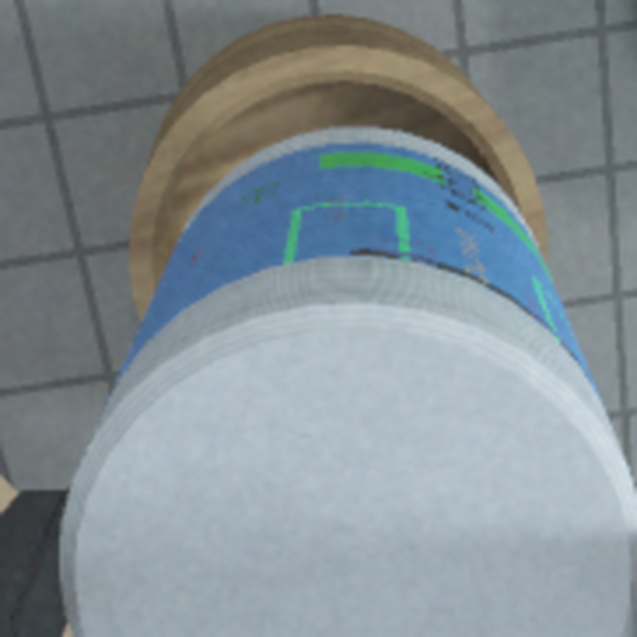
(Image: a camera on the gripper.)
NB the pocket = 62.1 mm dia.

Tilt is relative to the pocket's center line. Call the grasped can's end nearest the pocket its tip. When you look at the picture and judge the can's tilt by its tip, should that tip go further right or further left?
The tip should go further left.
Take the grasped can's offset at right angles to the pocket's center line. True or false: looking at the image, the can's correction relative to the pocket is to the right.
False
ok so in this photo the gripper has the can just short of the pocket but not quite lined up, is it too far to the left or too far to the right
too far to the right
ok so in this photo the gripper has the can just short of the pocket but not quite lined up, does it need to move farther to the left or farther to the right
farther to the left
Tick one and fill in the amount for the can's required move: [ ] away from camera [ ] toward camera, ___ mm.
Toward camera, 1 mm
